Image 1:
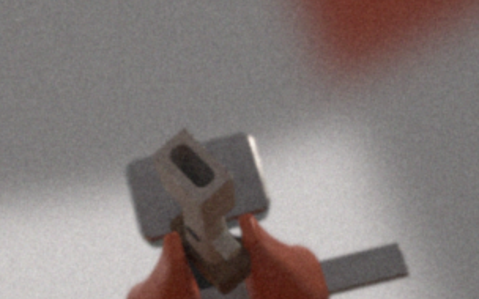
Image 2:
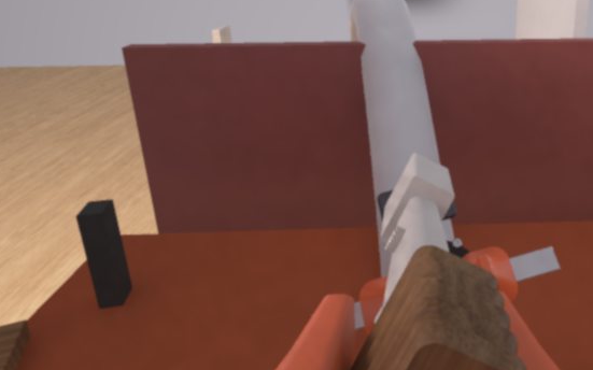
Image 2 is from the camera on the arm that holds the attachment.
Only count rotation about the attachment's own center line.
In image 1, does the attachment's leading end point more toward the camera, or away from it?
toward

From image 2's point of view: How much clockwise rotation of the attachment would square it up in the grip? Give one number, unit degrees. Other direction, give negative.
-28

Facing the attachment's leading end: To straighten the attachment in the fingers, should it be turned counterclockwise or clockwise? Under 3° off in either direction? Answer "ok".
clockwise

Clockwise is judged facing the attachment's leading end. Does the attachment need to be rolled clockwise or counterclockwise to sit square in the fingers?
clockwise

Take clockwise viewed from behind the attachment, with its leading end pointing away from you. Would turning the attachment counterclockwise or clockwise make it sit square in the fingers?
counterclockwise
